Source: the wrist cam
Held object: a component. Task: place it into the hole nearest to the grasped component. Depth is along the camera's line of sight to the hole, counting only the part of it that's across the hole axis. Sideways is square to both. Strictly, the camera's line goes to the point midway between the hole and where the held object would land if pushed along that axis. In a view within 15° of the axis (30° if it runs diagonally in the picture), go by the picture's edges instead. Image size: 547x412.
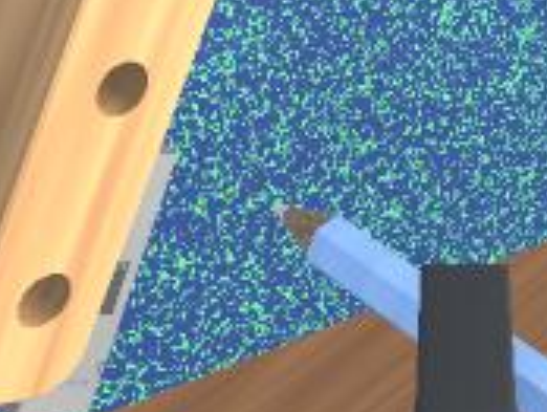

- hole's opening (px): (122, 89)
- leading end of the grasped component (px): (276, 204)
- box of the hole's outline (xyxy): [96, 61, 148, 116]
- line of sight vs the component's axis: 53°
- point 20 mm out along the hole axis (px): (210, 151)
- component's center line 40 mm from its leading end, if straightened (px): (513, 373)
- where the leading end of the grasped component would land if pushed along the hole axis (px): (130, 101)
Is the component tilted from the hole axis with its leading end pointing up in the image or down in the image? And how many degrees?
0°
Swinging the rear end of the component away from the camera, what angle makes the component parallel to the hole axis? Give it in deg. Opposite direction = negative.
0
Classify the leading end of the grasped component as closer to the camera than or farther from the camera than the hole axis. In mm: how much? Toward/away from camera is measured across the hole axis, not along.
farther, 3 mm
